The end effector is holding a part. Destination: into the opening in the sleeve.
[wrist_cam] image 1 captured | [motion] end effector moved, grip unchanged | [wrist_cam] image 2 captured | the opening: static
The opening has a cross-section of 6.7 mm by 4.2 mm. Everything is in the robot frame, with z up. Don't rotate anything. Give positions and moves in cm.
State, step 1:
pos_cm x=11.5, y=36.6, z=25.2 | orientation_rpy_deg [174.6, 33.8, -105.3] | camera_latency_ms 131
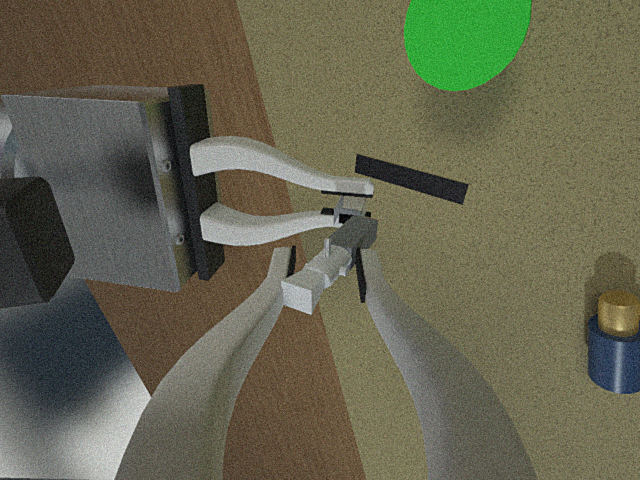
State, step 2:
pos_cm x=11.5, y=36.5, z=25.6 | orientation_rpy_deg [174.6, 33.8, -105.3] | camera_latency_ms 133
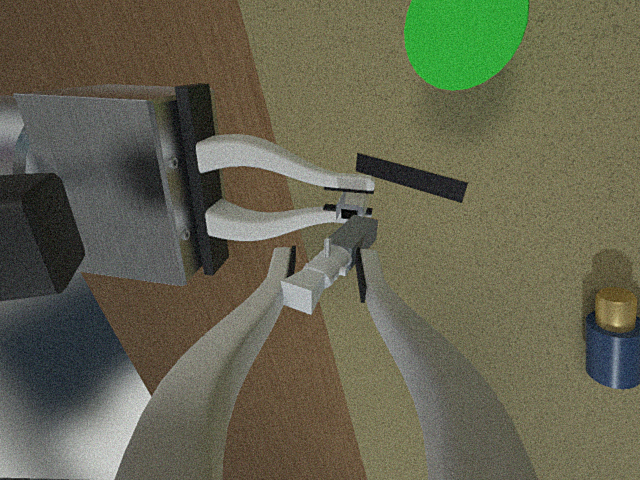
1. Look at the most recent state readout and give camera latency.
133 ms
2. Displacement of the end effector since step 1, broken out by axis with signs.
x=0.0, y=-0.1, z=0.4
